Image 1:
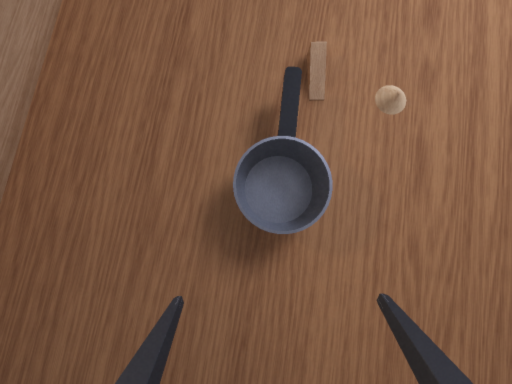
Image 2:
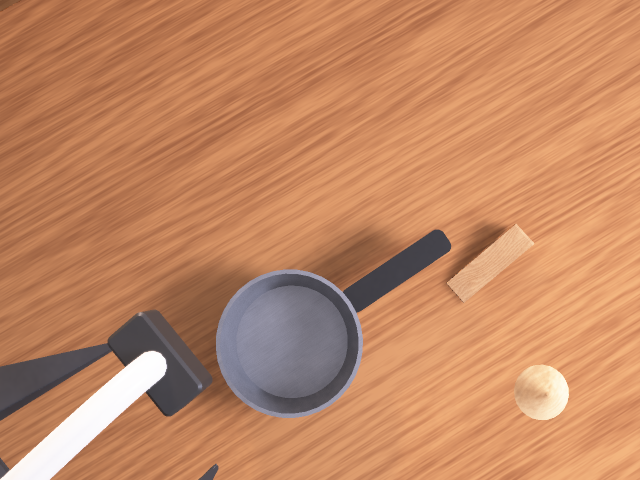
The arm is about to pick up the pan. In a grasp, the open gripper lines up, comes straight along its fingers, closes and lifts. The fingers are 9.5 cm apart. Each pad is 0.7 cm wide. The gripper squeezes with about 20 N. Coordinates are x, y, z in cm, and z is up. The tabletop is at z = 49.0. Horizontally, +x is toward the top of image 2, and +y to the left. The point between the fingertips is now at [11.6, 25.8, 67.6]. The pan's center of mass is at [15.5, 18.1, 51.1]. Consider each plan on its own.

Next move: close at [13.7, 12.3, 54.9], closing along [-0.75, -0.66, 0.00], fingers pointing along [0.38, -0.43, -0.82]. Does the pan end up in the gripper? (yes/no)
no

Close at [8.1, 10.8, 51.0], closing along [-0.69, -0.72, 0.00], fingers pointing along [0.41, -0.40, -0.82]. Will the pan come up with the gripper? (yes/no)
no

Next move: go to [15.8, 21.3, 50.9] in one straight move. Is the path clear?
No
